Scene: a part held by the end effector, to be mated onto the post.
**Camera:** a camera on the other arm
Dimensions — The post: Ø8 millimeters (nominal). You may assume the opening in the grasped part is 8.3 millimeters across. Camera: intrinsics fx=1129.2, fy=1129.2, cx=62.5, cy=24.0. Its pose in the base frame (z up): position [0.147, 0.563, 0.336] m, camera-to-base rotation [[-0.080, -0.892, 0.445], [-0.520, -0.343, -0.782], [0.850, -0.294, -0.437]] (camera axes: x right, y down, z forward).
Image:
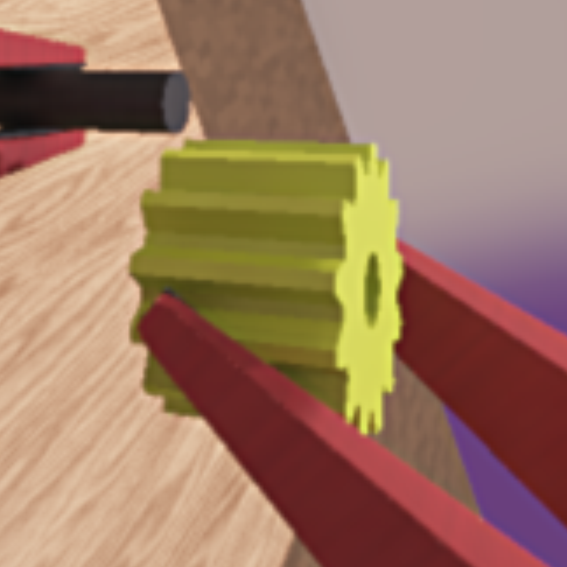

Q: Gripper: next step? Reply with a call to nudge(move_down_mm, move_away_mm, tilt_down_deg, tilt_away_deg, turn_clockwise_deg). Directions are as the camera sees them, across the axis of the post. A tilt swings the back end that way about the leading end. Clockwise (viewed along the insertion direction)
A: nudge(-20.2, 3.6, 1, -3, 0)
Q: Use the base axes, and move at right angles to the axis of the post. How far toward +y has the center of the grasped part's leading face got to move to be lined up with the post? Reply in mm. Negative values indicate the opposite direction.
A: 0.5
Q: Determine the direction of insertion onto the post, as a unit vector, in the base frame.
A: [0.29, 0.05, -0.96]
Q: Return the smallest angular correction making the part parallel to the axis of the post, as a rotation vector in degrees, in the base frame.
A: [-2, -2, -1]
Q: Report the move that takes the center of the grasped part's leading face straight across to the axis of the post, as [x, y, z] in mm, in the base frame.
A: [19.6, 0.5, 5.9]
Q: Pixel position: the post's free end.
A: [177, 102]
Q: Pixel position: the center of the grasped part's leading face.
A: [182, 273]
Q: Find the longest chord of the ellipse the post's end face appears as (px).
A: 65 px
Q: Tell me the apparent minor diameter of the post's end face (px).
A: 27 px
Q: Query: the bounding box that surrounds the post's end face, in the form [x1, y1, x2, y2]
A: [163, 70, 190, 135]
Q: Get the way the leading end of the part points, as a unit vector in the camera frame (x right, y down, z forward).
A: [-0.89, 0.02, 0.46]
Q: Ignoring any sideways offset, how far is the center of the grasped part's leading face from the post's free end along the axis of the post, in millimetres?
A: 3.5 mm
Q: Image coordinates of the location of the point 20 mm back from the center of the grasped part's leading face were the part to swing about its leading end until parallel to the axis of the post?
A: [353, 292]
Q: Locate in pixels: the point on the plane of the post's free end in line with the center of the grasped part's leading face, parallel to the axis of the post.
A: [155, 270]
